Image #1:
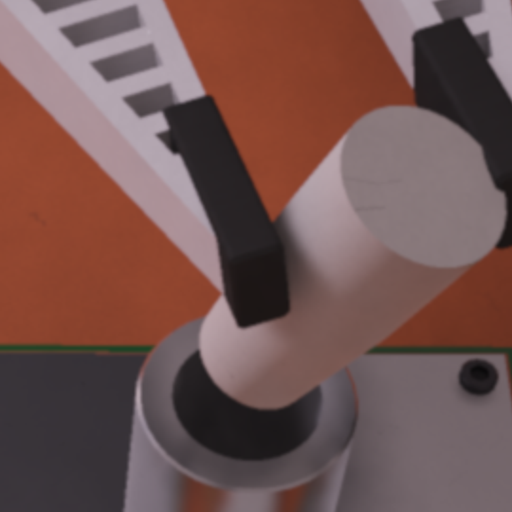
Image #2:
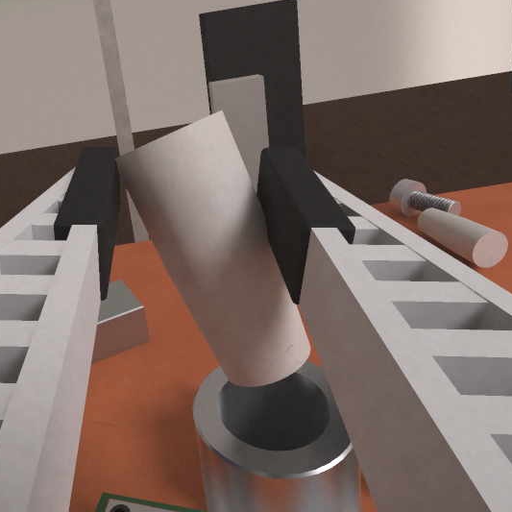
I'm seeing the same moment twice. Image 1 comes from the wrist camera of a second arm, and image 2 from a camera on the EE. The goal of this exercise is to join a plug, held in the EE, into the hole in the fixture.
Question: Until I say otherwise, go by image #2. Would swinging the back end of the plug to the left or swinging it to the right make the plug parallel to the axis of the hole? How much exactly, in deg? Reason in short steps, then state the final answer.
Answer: Lower end at (266, 358)
30 mm back along its center line: (193, 196)
If it were straight, that would be at (251, 191)
The difference has a component of 59.8 px to the left
At about 6.45 px/mm, that's 59.8 / 6.45 = 9.3 mm
Its back end leans asin(9.3 / 30) = 18° that way, so its lower end points to the right
So: right, 18 degrees

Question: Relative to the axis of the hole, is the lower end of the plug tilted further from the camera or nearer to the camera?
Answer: nearer

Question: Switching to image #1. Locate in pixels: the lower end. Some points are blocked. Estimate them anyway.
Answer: (256, 353)

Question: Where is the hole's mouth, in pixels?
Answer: (247, 397)

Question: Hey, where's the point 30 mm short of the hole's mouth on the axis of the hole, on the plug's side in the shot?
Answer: (273, 248)

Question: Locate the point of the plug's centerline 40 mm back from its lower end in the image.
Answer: (419, 190)

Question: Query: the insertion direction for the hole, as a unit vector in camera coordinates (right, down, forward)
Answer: [0.02, 0.56, 0.83]

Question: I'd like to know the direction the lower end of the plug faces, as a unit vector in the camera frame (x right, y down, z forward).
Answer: [-0.30, 0.41, 0.86]

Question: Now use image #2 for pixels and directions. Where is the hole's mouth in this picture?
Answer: (271, 404)

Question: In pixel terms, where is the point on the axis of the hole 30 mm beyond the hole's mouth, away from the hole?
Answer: (257, 249)

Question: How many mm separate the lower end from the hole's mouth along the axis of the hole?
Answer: 9.5 mm

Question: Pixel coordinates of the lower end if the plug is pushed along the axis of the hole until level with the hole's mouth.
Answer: (271, 404)

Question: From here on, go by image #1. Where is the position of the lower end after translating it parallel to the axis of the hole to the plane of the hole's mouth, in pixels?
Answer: (248, 397)
